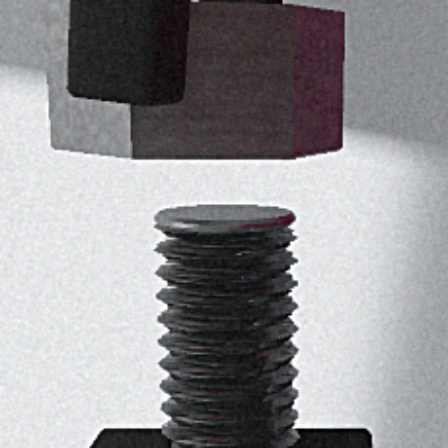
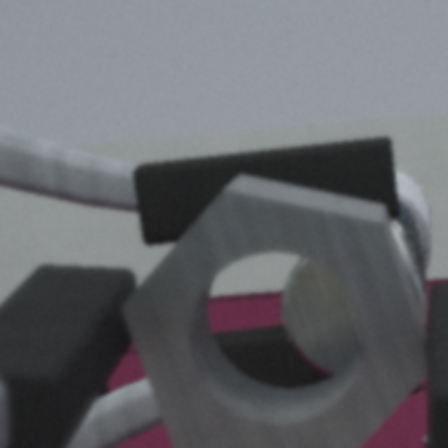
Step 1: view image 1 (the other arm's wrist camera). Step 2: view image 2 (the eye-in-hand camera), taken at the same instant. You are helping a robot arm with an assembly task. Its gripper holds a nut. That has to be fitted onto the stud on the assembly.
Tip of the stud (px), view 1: [225, 211]
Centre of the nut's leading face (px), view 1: [200, 150]
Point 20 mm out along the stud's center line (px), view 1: [220, 14]
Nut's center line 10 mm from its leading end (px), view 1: [198, 46]
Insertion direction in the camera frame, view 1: [-0.01, 0.95, 0.32]
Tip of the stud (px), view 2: [354, 310]
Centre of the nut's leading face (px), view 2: [288, 311]
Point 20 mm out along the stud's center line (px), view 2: [344, 348]
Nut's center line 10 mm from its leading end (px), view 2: [280, 331]
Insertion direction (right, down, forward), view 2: [-0.02, -0.19, 0.98]
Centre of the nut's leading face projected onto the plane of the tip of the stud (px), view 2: [294, 299]
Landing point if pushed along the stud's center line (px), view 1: [202, 218]
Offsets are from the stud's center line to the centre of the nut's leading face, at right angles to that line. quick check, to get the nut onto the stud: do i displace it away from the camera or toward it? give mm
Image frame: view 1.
away from the camera, 6.0 mm
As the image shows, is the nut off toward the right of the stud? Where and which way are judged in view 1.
No
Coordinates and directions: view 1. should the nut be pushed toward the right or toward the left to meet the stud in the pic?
toward the right
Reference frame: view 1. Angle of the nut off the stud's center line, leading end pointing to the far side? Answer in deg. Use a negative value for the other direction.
0
